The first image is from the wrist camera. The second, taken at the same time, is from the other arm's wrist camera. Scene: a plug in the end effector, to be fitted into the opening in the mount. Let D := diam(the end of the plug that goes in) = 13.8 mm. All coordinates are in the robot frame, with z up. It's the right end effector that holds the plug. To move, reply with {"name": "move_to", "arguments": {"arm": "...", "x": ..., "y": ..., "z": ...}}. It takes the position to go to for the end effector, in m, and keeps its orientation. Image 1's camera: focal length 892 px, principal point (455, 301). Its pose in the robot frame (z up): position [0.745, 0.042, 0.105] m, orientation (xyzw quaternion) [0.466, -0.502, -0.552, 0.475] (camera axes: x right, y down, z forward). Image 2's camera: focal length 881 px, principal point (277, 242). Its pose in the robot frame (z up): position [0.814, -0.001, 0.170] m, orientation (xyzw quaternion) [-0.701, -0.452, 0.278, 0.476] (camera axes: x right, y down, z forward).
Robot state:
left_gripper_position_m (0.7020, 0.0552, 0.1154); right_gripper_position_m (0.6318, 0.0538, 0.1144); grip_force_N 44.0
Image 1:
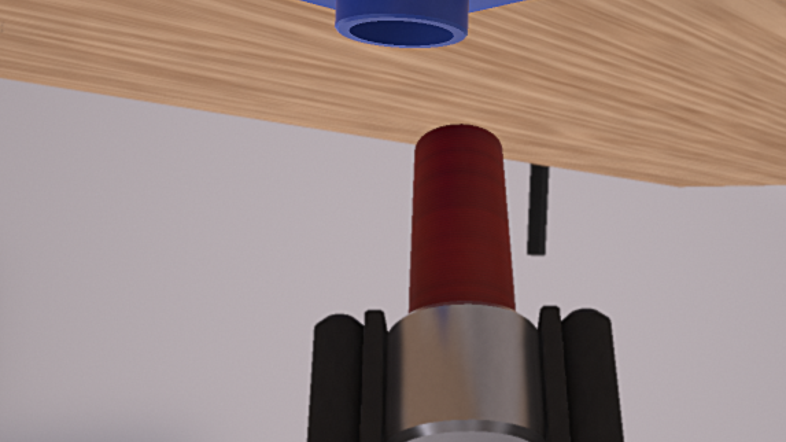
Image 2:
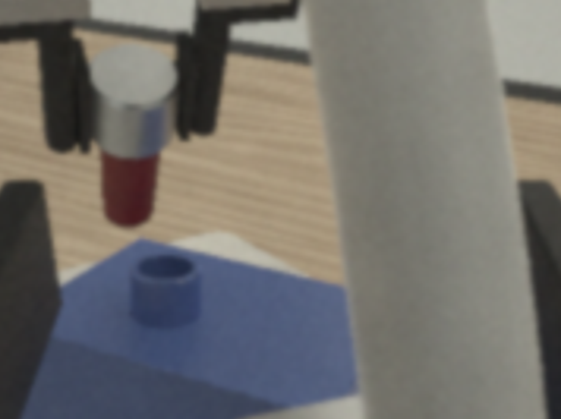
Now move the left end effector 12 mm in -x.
{"name": "move_to", "arguments": {"arm": "left", "x": 0.6900, "y": 0.0552, "z": 0.1154}}
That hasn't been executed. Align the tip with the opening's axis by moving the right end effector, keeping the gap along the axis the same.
{"name": "move_to", "arguments": {"arm": "right", "x": 0.6360, "y": 0.0618, "z": 0.1144}}
